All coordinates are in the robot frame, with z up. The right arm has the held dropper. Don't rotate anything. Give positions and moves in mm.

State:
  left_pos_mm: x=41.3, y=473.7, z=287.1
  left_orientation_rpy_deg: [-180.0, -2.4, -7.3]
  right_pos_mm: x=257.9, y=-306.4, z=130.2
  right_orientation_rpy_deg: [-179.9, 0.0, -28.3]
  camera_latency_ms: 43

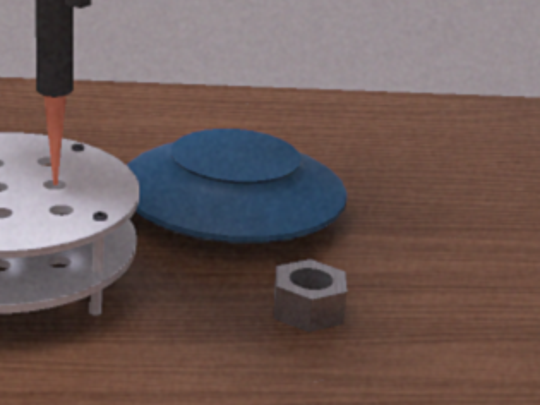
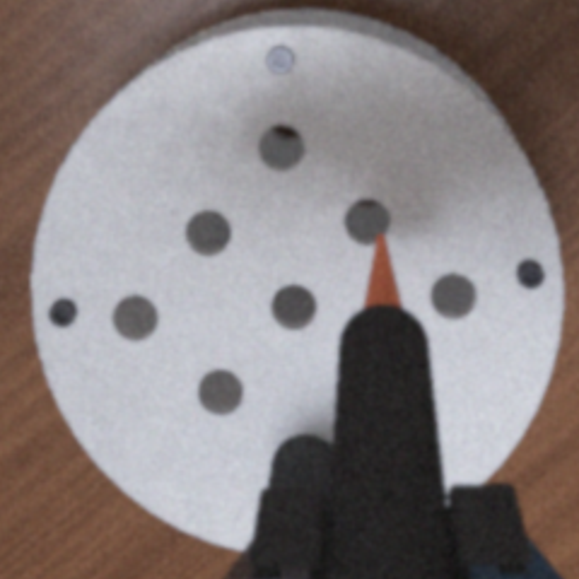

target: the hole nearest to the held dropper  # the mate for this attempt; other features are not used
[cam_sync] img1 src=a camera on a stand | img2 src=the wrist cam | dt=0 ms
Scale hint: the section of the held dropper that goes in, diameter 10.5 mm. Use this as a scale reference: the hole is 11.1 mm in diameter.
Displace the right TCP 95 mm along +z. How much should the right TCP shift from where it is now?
x=0.0, y=0.0, z=95.0
